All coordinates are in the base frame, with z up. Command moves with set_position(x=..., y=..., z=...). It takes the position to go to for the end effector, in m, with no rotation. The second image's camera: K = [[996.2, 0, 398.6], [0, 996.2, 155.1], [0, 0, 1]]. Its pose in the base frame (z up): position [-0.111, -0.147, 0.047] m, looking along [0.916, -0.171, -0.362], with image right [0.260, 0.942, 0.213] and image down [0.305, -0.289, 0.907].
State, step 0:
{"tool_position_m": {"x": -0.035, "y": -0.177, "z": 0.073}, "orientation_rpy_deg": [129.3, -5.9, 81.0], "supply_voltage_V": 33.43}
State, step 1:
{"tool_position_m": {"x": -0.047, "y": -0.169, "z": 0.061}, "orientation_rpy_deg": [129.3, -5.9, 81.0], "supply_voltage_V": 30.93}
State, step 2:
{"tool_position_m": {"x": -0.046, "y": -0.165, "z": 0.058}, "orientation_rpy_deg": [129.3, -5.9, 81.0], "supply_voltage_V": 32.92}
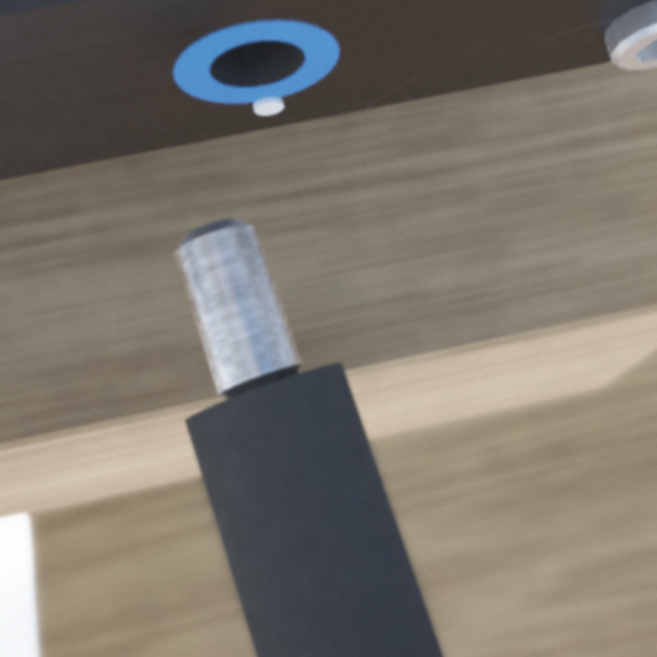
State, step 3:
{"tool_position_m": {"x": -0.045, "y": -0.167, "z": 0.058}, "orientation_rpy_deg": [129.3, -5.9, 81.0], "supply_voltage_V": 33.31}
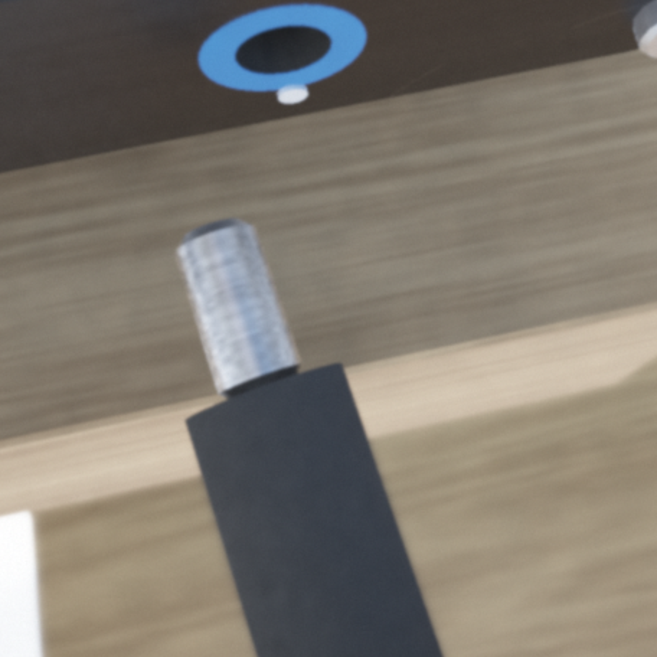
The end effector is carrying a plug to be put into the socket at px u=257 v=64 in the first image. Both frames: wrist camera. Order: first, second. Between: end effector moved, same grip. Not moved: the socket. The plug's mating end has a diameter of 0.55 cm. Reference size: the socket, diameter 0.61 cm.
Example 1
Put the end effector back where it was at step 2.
set_position(x=-0.046, y=-0.165, z=0.058)
